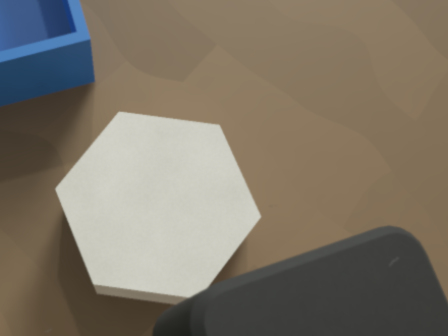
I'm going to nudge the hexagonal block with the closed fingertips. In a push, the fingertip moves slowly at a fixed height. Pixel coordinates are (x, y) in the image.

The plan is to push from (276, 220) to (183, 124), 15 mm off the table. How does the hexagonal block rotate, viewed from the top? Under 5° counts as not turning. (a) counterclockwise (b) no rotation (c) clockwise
a
